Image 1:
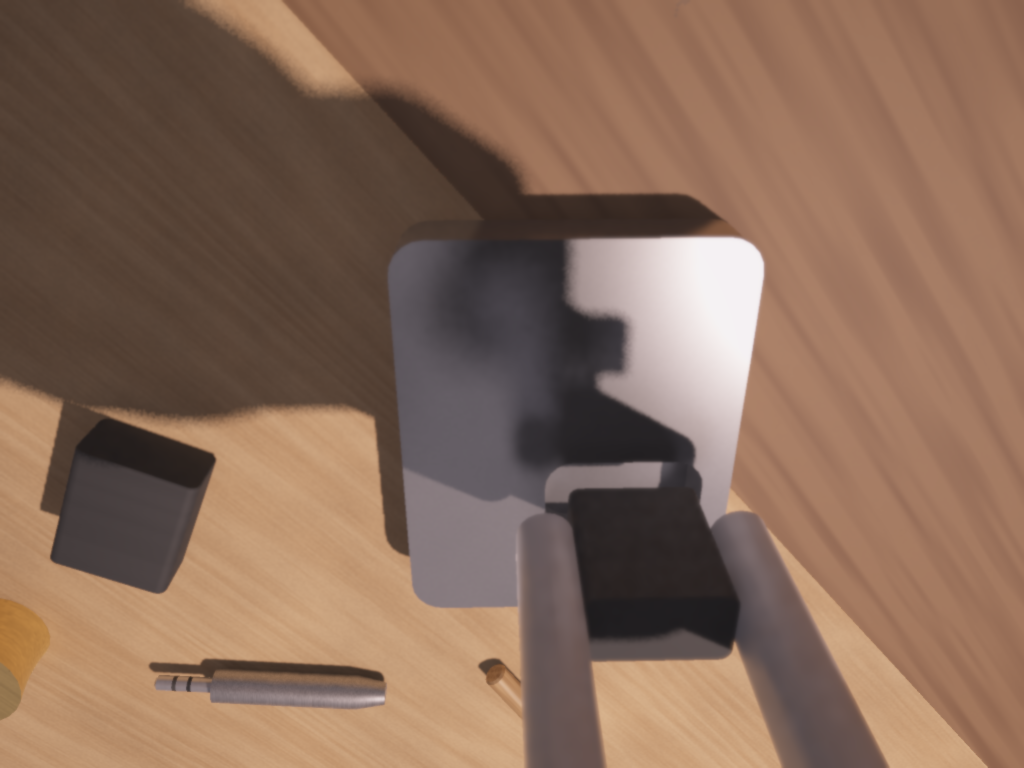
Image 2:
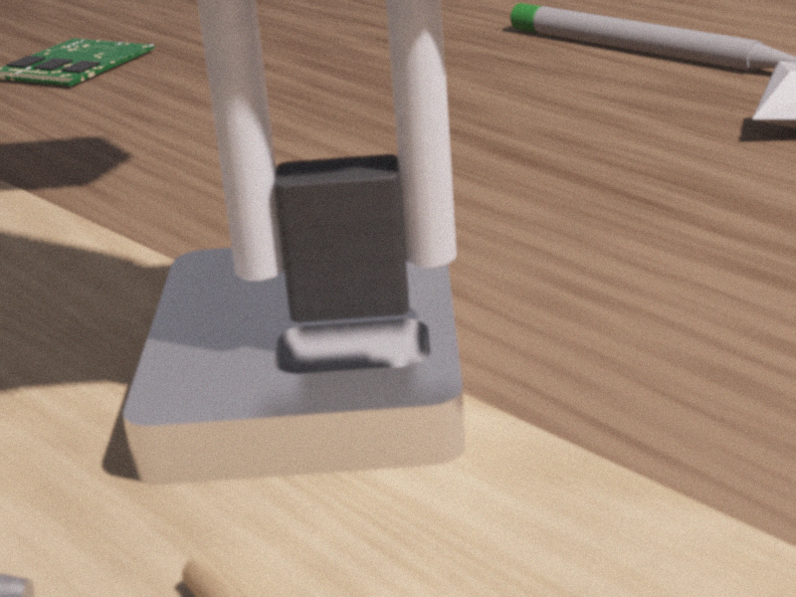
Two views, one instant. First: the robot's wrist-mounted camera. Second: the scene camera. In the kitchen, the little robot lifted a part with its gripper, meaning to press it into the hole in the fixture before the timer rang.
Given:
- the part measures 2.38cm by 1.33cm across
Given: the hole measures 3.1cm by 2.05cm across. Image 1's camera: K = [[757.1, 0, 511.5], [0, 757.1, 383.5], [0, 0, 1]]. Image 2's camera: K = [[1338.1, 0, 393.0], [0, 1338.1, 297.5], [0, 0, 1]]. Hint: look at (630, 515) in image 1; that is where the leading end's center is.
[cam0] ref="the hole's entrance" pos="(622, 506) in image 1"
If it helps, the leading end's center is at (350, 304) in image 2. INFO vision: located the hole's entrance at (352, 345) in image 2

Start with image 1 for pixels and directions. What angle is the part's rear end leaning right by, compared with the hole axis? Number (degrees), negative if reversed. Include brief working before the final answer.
Leading end at (630, 515)
20 mm back along its center line: (649, 589)
If it were straight, that would be at (649, 589)
The difference has a component of 0.1 px left
At about 6.09 px/mm, that's 0.1 / 6.09 = 0.0 mm
Its rear end leans asin(0.0 / 20) = 0° that way
Answer: 0
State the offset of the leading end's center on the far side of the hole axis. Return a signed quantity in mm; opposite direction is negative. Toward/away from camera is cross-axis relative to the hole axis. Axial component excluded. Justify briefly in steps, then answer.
Image 1: leading end at (630, 515), hole at (622, 506)
Image 2: leading end at (350, 304), hole at (352, 345)
Let g be the gap along the axis, d the offset away from image 1's camera, and s the offset to the right in image 1
s ≈ 1.0 mm
In image 1 it looks 2.1 mm out along the axis: 0.6 g + 0.8 d = 2.1
In image 2 it looks 8.2 mm out along the axis: 0.89 g - 0.45 d + 0.1 s = 8.2
Solving: g = 7.6 mm, d = -3.0 mm
Answer: -3.0
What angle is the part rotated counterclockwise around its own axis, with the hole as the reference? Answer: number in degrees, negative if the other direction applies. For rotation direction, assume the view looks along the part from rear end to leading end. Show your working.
Across its leading end, its midline runs from (567, 516) to (693, 515)
Matched to the hole, that would run from (567, 516) to (693, 515)
So it's rolled about 0°
Answer: 0
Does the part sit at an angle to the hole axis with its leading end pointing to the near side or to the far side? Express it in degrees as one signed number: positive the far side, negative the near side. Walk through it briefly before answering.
Leading end at (630, 515)
20 mm back along its center line: (649, 589)
If it were straight, that would be at (649, 589)
The difference has a component of 0.2 px to the far side
At about 4.6 px/mm, that's 0.2 / 4.6 = 0.0 mm
Its rear end leans asin(0.0 / 20) = 0° that way
Answer: 0
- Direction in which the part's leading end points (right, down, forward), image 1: [-0.02, -0.45, 0.89]
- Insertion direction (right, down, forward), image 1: [-0.02, -0.45, 0.89]
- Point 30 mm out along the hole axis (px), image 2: (338, 207)
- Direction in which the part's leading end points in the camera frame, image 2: [0.07, 0.90, 0.44]
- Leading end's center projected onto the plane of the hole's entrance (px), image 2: (353, 337)
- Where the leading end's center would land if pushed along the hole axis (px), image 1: (624, 492)
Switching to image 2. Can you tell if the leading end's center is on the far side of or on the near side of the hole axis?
Far side
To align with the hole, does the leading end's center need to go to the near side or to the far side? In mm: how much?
Near side, 3.2 mm
